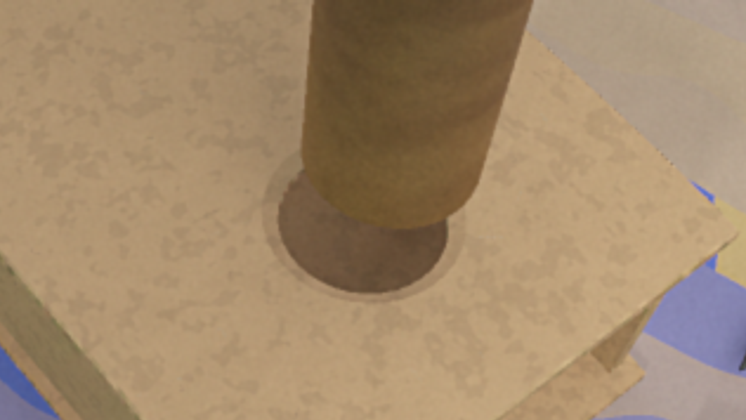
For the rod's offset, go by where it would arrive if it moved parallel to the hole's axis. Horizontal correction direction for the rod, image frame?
left
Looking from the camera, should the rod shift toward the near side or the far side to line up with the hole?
Far side
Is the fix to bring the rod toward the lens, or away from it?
Away from the lens, 0.7 mm.
